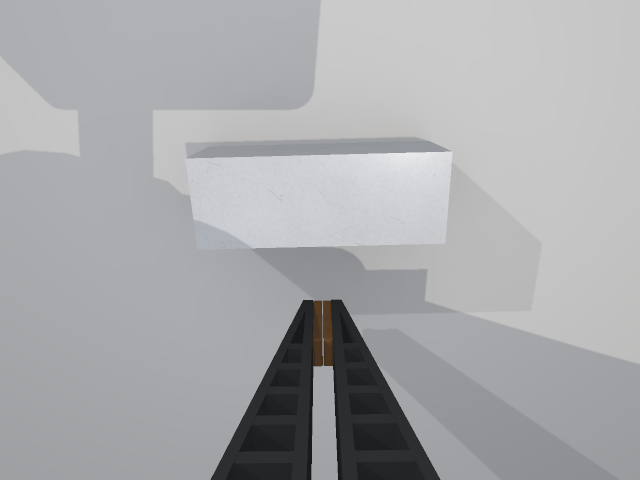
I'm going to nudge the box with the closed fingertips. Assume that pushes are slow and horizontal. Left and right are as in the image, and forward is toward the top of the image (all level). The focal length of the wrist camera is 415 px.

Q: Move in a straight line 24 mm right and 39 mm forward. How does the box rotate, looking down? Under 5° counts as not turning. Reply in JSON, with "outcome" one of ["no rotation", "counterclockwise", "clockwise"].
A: {"outcome": "counterclockwise"}

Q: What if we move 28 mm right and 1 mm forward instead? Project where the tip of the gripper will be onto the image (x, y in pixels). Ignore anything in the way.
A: [416, 309]
